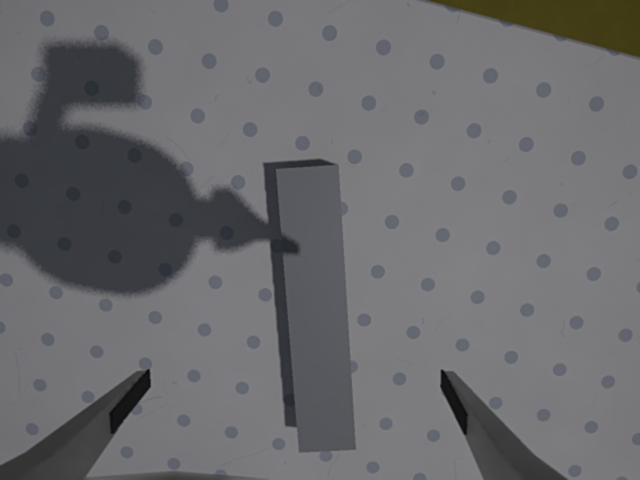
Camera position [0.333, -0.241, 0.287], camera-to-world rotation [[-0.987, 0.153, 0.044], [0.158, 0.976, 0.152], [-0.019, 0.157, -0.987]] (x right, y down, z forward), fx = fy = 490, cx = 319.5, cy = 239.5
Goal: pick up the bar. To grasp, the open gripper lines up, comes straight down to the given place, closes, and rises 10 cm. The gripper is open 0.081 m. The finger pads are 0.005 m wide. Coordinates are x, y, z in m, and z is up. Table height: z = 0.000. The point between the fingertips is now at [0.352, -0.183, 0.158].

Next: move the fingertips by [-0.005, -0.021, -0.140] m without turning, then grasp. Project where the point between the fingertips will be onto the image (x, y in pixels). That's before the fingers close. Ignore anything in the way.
[315, 230]

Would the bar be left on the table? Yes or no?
No

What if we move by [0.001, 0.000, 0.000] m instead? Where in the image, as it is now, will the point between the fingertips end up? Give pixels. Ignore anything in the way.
[289, 379]

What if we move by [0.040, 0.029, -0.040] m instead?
[209, 417]

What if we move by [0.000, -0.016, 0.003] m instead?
[284, 327]

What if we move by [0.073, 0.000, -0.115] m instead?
[171, 301]

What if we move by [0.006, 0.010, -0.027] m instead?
[288, 372]

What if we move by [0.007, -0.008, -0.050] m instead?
[281, 303]

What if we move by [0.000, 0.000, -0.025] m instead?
[300, 344]
